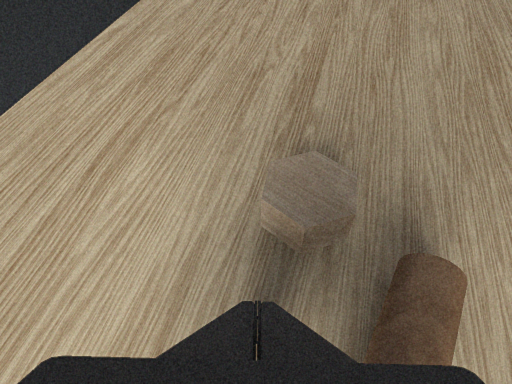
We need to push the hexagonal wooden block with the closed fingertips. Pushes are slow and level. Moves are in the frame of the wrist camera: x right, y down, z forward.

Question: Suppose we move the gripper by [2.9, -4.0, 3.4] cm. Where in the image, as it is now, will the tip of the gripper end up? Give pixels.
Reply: [308, 227]

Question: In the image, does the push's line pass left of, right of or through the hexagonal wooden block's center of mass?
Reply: Right of it

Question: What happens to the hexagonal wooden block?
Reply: It slides, and turns counterclockwise by about 15° (seen from above).

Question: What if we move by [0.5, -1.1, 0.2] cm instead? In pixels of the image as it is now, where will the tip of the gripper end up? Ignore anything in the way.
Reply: [268, 293]

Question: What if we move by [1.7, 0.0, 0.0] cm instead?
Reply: [292, 318]
